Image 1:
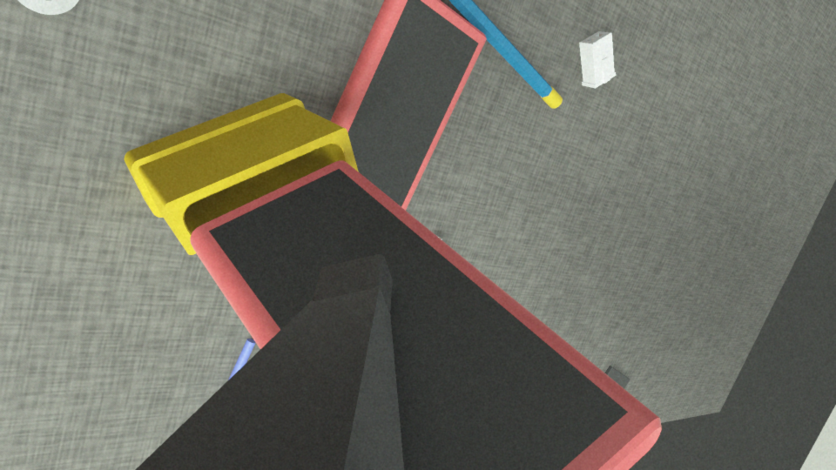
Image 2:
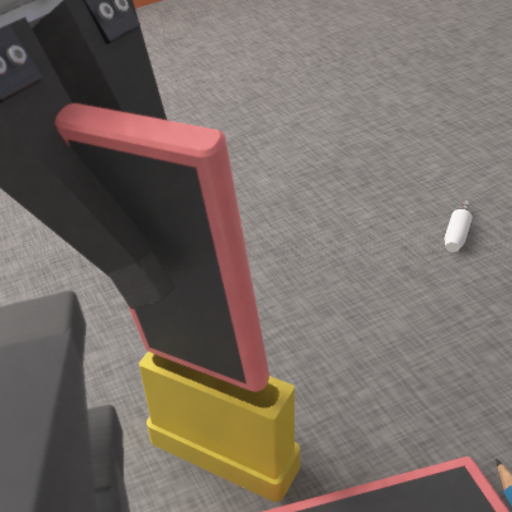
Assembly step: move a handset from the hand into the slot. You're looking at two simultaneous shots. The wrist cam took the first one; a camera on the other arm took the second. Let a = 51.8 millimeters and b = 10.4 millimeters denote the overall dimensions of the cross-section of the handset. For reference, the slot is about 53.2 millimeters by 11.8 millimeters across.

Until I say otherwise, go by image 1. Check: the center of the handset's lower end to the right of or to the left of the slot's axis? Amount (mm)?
2.1 mm left
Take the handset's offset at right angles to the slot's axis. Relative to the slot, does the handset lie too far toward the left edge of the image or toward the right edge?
It lies too far toward the left edge.
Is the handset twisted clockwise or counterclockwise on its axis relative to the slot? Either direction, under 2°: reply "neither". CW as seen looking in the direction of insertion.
neither
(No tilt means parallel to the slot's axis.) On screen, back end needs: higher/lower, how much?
Higher, 10°
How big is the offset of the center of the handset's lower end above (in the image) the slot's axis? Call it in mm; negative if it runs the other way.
-1.8
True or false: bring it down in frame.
False
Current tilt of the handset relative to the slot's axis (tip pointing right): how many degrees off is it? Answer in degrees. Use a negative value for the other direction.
-3
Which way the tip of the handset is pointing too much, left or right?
It points too much to the left.
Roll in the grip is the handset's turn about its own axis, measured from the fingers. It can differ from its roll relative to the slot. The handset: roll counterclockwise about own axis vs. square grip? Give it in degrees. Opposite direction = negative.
0
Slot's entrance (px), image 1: (270, 189)
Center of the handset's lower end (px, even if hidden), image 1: (274, 204)
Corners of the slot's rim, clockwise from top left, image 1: (178, 209), (340, 139), (349, 172), (195, 243)
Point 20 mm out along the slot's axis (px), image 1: (297, 210)
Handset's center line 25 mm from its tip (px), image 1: (314, 247)
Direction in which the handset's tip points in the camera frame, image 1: [-0.59, -0.50, 0.63]
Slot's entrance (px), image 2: (213, 374)
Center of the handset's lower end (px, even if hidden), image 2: (204, 361)
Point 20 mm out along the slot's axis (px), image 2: (209, 338)
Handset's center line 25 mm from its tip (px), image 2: (193, 323)
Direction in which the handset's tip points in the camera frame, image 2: [0.25, 0.63, 0.73]
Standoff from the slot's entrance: 7.8 mm
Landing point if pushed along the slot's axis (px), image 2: (206, 374)
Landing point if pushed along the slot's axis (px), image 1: (264, 196)
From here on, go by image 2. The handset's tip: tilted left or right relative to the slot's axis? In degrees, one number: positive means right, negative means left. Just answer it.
5
